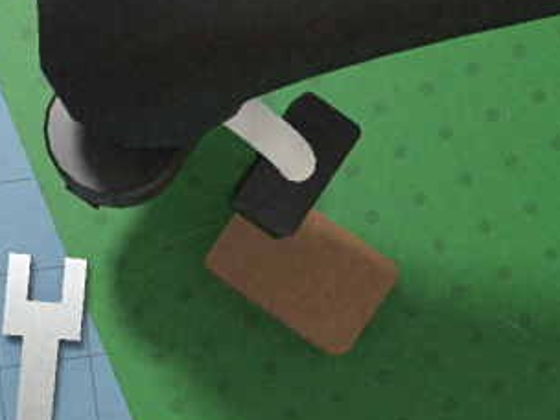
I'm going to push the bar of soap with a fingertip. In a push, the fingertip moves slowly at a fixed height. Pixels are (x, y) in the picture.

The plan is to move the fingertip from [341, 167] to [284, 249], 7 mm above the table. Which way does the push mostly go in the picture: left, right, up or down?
down

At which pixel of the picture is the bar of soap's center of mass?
[300, 268]

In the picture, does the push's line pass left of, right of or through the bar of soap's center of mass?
Left of it

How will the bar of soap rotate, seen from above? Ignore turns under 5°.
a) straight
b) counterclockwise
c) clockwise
b
